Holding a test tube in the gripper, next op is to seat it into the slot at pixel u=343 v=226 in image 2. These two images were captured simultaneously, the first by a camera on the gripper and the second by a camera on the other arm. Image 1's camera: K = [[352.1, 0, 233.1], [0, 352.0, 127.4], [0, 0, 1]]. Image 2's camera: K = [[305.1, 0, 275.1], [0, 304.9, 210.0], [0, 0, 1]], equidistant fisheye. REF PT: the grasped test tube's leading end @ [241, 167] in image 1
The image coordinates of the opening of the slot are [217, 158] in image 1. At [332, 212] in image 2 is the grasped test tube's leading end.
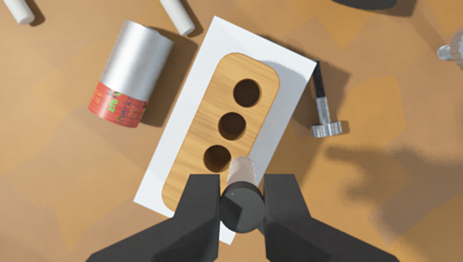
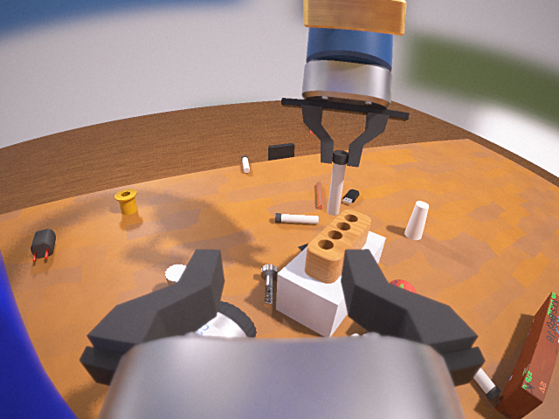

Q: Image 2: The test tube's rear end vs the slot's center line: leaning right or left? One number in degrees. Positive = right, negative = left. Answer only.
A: 0

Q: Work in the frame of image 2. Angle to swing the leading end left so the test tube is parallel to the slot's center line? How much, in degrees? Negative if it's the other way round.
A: 0

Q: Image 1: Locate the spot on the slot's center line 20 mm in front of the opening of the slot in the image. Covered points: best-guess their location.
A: [213, 167]

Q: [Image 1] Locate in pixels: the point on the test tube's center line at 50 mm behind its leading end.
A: [241, 201]

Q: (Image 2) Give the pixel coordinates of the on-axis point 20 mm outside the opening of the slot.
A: [346, 207]

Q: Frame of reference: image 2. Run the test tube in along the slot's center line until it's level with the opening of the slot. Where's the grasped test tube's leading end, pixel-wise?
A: [331, 223]

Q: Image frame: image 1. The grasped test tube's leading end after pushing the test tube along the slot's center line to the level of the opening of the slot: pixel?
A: [241, 162]
